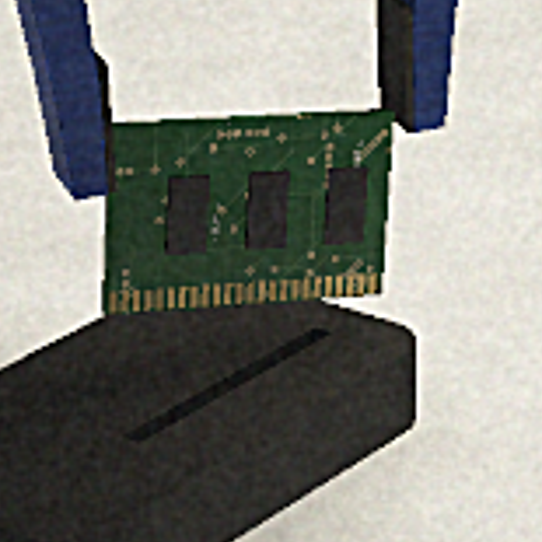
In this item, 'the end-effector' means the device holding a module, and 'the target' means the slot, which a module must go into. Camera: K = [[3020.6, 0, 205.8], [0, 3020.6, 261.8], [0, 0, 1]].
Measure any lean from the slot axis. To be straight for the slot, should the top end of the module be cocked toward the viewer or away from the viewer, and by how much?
Toward the viewer, 5°

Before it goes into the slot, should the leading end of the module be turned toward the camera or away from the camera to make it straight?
away

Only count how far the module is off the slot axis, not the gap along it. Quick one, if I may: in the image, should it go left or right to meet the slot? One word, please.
left

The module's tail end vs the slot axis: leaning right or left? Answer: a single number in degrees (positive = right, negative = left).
3

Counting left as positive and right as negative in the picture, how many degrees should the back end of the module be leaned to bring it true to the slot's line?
3°

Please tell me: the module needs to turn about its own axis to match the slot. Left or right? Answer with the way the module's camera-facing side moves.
right

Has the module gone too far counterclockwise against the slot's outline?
No

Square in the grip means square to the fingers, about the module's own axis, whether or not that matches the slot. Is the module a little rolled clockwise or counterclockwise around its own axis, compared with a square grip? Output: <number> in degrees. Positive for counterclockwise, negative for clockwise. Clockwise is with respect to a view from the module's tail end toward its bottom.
0

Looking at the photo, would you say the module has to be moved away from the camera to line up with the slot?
No

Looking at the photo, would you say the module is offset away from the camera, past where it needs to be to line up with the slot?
Yes

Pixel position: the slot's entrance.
(230,382)

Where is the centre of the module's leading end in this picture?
(243,303)

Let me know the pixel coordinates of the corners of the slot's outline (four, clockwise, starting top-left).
(121,436), (315,327), (332,332), (139,443)

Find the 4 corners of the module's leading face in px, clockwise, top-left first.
(104,312), (375,292), (379,295), (107,315)

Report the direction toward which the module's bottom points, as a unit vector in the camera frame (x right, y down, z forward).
[-0.05, 0.95, 0.31]

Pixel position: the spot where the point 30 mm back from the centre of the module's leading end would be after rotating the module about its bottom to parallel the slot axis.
(242,135)

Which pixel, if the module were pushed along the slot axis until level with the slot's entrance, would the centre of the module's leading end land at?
(244,345)
